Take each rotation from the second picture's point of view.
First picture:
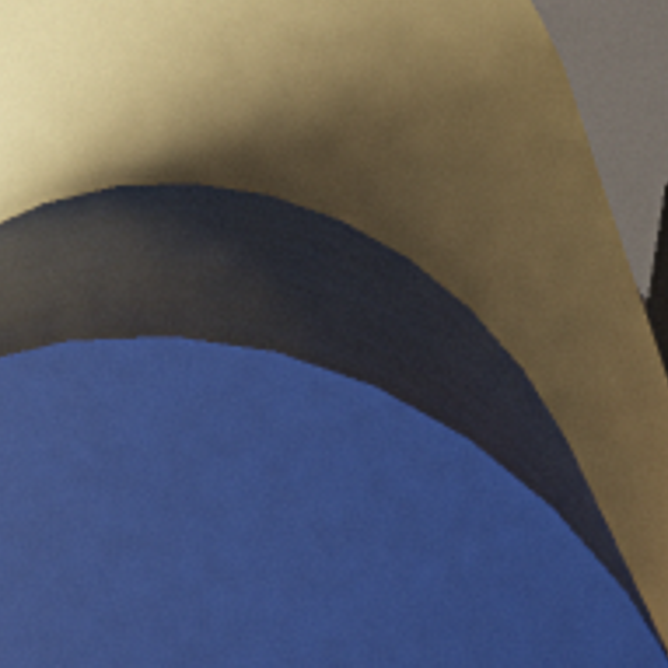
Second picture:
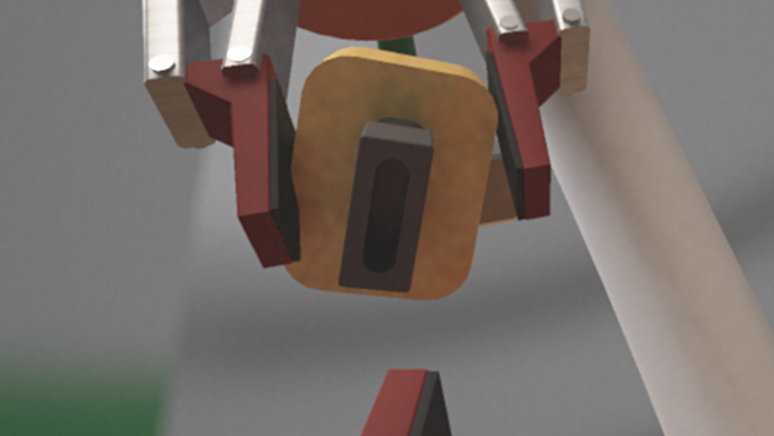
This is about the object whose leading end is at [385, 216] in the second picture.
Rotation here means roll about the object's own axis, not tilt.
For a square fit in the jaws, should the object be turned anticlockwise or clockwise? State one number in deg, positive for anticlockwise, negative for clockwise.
18
